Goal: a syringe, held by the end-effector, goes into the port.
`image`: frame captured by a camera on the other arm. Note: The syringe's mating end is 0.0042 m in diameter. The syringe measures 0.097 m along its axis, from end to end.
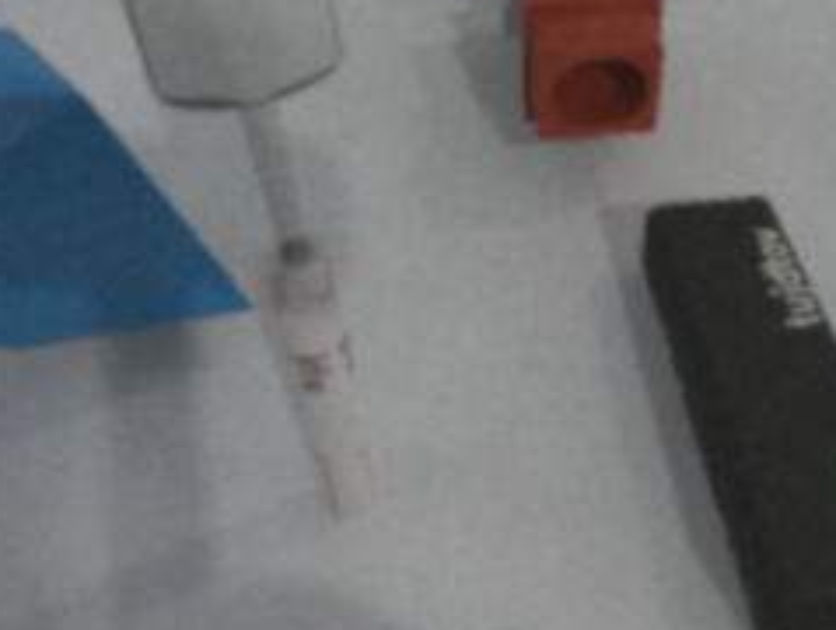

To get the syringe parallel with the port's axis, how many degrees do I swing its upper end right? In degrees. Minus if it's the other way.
+1
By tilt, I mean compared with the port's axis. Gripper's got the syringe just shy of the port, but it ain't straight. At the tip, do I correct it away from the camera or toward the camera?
Away
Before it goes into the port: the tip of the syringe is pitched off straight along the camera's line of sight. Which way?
Toward the lens
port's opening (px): [294, 251]
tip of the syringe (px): [295, 258]
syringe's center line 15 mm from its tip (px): [267, 144]
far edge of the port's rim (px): [291, 239]
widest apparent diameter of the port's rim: 39 px
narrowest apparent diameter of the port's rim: 24 px
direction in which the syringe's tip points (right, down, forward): [0.13, 0.78, 0.61]
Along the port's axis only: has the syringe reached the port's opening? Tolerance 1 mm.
yes
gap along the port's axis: 0 mm
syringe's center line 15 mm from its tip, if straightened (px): [270, 152]
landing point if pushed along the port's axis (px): [296, 261]
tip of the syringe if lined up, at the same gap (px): [293, 248]
